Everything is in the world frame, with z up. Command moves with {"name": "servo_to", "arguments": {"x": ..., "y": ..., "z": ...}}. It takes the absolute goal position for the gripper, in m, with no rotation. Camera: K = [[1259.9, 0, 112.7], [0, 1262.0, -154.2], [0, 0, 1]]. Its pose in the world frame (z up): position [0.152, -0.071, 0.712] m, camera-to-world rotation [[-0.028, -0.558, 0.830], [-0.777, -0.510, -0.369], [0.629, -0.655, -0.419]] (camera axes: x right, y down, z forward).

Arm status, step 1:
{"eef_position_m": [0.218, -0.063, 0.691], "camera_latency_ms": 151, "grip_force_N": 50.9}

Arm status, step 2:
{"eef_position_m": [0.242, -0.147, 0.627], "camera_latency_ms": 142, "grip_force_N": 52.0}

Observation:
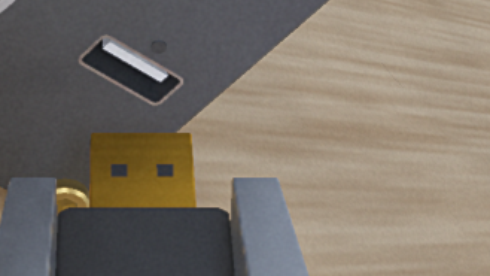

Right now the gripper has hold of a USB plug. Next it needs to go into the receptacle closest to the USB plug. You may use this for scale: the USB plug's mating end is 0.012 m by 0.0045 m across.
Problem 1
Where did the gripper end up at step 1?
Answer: [0.218, -0.063, 0.691]

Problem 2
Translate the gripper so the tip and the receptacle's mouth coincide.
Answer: {"name": "servo_to", "arguments": {"x": 0.255, "y": -0.147, "z": 0.626}}

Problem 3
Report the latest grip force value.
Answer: 52.0 N
